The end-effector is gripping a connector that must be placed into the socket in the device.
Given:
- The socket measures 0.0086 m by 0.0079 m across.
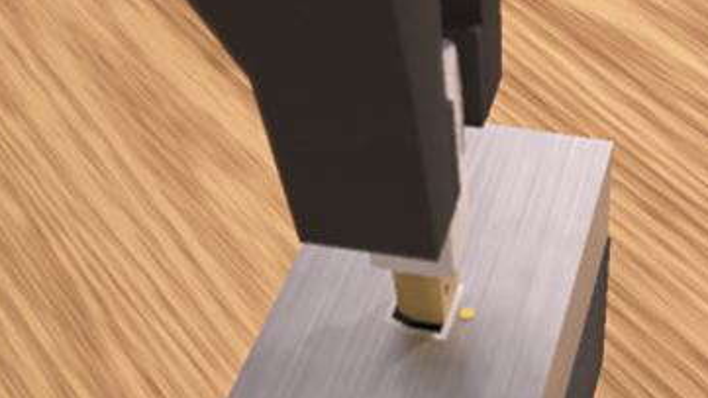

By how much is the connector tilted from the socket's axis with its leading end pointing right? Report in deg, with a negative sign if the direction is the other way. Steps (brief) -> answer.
Leading end at (427, 301)
10 mm back along its center line: (421, 254)
If it were straight, that would be at (421, 254)
The difference has a component of 0.3 px right
At about 7.23 px/mm, that's 0.3 / 7.23 = 0.0 mm
Its rear end leans asin(0.0 / 10) = 0° that way
So: 0
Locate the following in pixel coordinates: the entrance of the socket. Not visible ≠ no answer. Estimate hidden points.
(422, 306)
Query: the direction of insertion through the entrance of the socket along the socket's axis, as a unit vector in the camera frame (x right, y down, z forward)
[0.02, 0.63, 0.78]
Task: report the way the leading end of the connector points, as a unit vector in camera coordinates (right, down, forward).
[0.02, 0.62, 0.78]
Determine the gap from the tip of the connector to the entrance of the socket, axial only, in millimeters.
0.2
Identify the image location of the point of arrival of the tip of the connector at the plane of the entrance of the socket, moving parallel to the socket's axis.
(427, 302)
